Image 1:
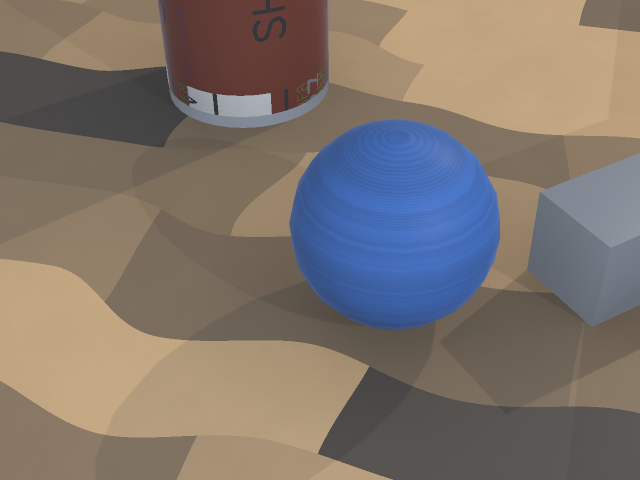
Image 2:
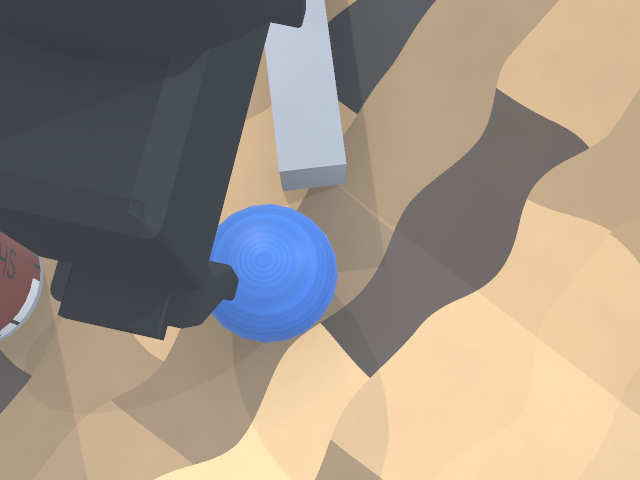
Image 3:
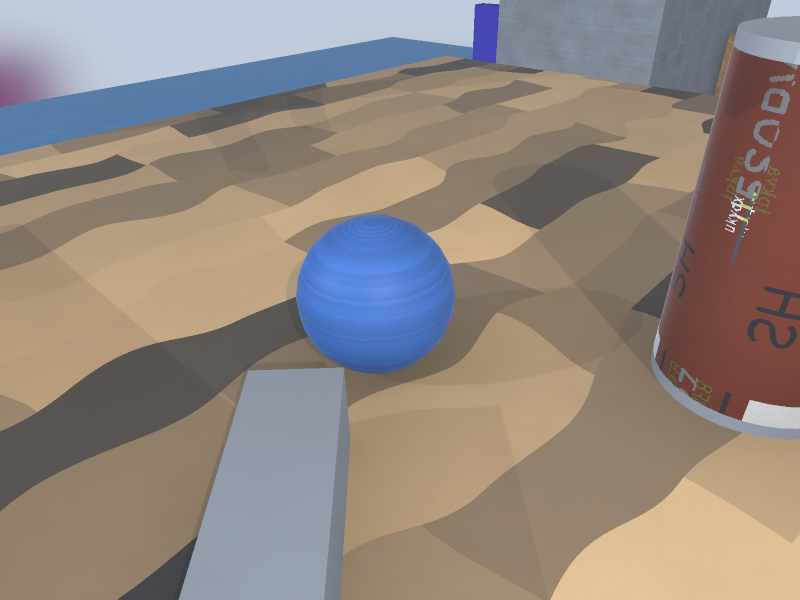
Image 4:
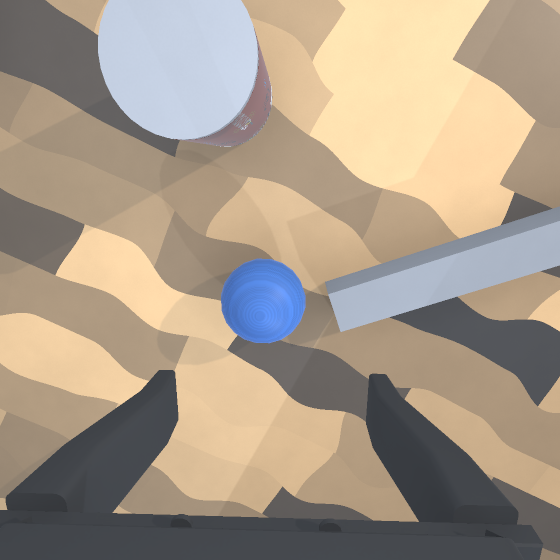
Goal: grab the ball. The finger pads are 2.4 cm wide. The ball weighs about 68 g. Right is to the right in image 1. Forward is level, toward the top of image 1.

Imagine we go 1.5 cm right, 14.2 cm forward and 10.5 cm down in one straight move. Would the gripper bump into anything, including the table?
Yes.
